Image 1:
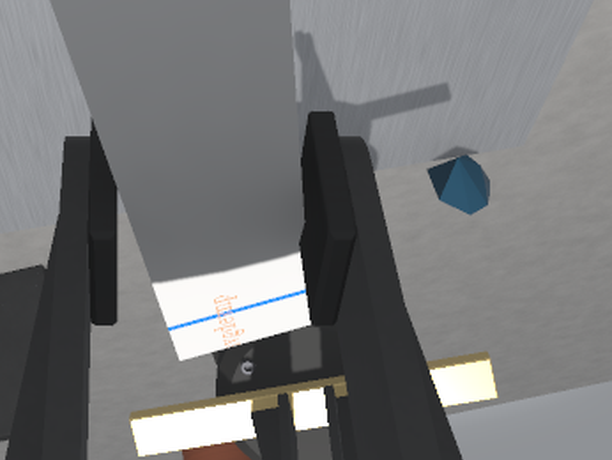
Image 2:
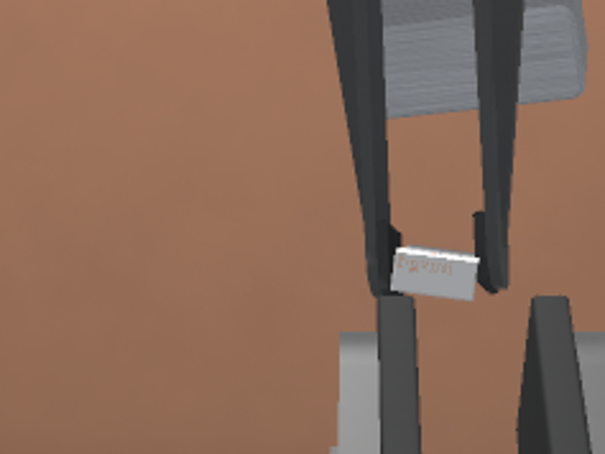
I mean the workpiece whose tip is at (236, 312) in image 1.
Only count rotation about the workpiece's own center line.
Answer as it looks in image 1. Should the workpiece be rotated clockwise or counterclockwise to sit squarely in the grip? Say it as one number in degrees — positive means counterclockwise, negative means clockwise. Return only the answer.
-13
